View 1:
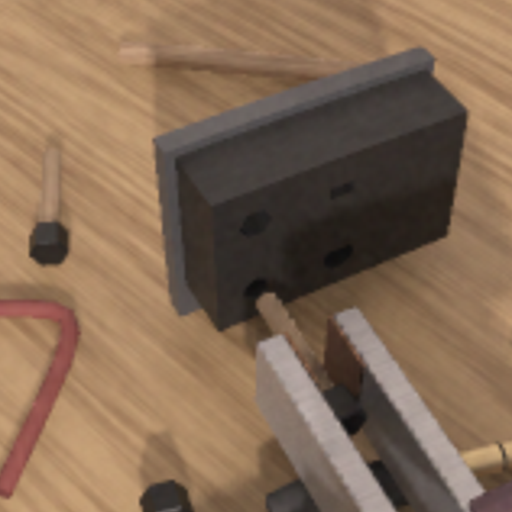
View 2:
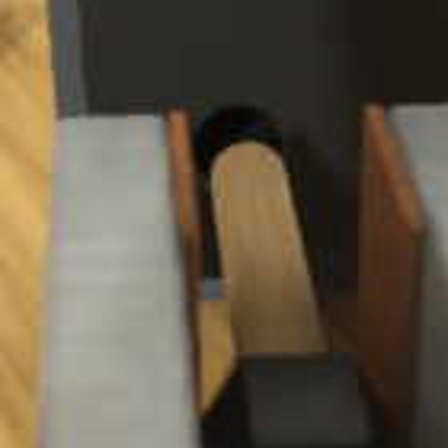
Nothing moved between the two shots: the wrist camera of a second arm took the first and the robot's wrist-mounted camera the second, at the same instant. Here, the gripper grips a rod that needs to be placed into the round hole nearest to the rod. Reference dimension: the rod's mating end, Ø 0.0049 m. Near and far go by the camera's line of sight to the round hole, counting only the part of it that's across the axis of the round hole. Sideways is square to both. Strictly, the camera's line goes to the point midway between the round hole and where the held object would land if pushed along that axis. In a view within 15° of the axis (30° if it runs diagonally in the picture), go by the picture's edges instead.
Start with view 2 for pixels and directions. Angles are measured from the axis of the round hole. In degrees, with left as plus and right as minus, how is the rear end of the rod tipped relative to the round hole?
+2.6°
